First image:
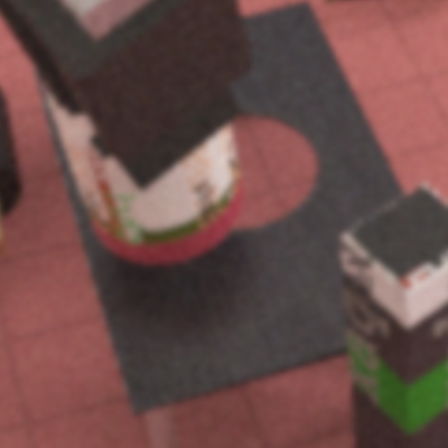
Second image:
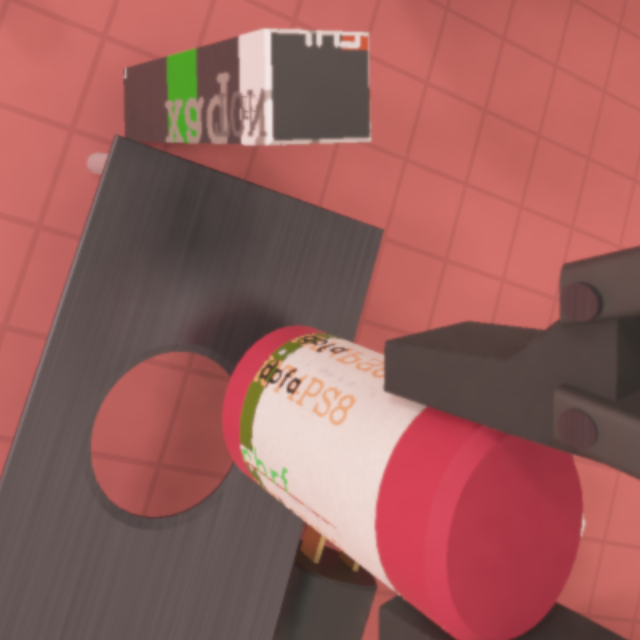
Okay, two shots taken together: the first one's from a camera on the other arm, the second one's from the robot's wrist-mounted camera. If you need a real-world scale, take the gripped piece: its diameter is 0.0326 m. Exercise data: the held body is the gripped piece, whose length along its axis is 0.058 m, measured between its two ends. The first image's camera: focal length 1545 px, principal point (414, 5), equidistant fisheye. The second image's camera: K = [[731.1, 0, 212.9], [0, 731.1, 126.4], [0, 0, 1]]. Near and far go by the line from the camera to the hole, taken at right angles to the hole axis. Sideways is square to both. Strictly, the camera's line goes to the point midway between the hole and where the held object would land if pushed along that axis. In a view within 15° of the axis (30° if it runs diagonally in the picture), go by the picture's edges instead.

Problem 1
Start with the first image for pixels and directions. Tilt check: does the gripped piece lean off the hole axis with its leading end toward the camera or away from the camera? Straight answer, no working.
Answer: away

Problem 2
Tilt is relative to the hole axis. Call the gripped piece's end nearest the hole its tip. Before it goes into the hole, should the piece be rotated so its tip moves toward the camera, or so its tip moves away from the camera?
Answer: It should be rotated so its tip moves toward the camera.

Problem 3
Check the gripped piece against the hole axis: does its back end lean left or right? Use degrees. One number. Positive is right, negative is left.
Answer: -4

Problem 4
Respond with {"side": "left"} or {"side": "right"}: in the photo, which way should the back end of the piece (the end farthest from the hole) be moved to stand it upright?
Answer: {"side": "right"}

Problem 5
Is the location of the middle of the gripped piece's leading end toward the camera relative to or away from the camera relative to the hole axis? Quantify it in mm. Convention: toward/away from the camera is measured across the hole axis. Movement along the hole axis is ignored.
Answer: toward, 16.3 mm

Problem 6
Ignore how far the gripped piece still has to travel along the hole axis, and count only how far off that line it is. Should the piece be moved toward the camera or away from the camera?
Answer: away from the camera
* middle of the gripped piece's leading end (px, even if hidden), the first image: (168, 206)
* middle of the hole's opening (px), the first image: (239, 166)
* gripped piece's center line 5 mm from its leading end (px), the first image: (164, 192)
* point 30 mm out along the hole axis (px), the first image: (227, 69)
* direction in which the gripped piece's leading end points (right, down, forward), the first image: [0.07, 0.71, 0.70]
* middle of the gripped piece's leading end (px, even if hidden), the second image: (284, 401)
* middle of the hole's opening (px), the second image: (172, 435)
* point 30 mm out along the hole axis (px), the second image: (234, 501)
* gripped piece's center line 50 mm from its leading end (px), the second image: (471, 506)
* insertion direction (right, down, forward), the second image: [-0.41, 0.01, 0.91]
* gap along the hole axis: 8.3 mm
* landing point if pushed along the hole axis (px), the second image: (266, 388)
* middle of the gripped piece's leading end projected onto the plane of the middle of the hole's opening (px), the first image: (173, 232)

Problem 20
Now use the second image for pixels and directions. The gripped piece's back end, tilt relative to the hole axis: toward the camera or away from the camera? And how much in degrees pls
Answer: away, 4°

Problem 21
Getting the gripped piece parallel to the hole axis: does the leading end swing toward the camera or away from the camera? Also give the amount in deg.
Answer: away, 4°
